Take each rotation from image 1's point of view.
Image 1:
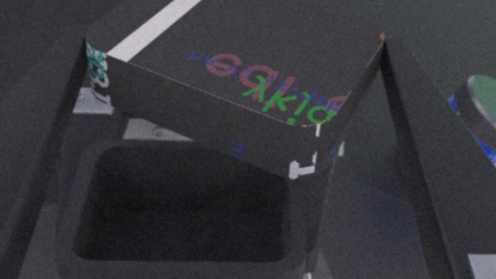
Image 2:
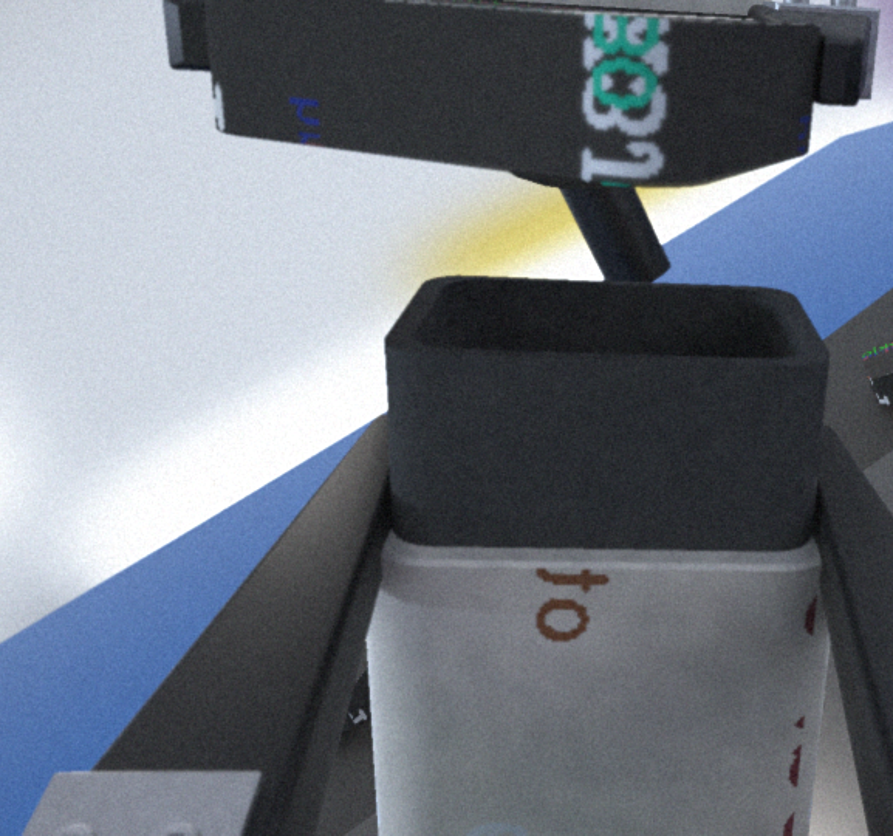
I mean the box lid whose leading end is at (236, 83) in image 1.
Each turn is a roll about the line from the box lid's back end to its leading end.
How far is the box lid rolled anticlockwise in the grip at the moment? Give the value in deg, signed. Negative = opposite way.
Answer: -28
